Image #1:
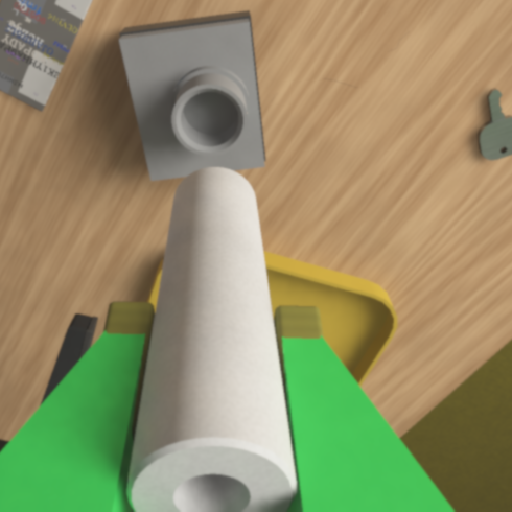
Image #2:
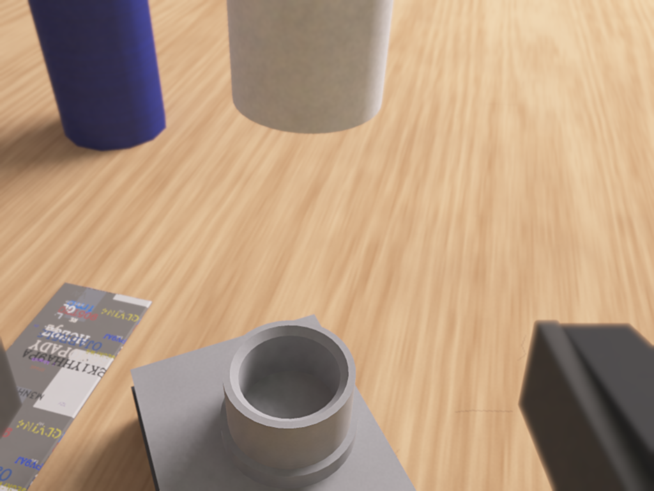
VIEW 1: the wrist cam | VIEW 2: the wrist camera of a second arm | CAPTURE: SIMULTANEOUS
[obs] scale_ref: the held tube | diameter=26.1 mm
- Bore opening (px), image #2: (289, 369)
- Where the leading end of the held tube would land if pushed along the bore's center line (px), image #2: (302, 367)
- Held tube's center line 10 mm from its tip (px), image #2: (308, 40)
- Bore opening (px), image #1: (209, 121)
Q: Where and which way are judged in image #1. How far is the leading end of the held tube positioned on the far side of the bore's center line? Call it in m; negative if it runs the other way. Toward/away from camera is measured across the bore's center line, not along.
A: 0.0000
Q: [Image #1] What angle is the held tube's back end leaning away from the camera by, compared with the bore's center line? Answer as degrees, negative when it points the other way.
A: 0
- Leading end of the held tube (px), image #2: (307, 96)
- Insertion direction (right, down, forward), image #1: [-0.02, -0.46, 0.89]
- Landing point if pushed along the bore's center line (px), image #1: (217, 121)
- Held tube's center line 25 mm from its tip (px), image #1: (214, 249)
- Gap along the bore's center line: 0.0756 m
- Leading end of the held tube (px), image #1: (214, 204)
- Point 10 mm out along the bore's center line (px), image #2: (289, 344)
